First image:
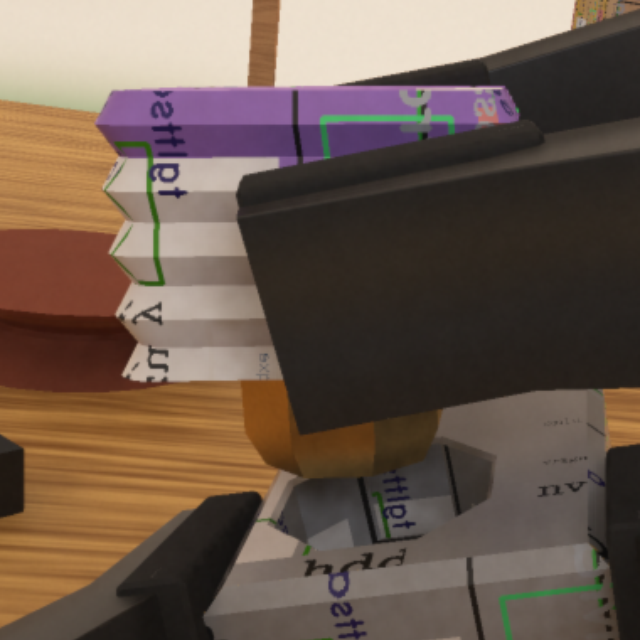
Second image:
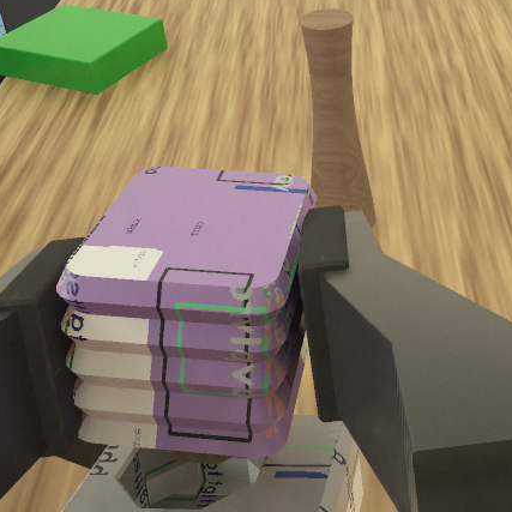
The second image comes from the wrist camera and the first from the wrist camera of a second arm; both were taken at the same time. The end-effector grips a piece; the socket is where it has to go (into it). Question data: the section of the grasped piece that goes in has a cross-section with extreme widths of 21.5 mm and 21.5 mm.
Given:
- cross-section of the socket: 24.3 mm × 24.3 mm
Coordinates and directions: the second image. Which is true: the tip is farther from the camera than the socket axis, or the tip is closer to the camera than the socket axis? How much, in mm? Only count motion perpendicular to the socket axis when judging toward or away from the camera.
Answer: 2.6 mm farther

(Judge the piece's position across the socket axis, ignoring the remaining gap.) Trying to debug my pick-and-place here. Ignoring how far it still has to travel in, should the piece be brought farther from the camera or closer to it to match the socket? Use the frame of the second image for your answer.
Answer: Closer

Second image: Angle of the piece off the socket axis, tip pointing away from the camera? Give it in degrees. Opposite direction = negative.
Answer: +9.8

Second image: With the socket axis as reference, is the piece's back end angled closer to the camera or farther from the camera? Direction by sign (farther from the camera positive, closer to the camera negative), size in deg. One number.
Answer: -9.8

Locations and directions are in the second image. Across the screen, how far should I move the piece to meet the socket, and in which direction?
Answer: 3.3 mm to the left

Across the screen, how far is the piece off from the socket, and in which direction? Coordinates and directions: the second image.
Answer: 3.3 mm to the right

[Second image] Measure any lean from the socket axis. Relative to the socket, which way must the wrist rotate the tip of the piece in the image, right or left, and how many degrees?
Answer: Right, 4.6 degrees

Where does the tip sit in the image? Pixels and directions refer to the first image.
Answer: (349, 452)

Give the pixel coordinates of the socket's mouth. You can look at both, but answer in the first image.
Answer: (385, 488)

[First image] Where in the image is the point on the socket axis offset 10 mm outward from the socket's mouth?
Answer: (368, 411)

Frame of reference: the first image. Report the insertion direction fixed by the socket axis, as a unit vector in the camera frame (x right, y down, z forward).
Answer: [0.12, 0.91, 0.39]

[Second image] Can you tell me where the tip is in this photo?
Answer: (209, 426)

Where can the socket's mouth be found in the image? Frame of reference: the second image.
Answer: (194, 460)

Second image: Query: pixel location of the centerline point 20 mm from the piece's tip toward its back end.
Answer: (204, 332)

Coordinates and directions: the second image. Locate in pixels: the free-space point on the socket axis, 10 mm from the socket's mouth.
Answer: (186, 409)

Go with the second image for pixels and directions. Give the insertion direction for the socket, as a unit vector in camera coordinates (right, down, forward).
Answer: [0.10, 0.96, 0.25]

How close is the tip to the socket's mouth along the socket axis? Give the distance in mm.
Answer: 4.3 mm

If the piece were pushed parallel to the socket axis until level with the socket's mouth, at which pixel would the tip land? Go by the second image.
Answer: (212, 447)

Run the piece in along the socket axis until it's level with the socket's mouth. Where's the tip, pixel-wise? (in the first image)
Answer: (357, 484)
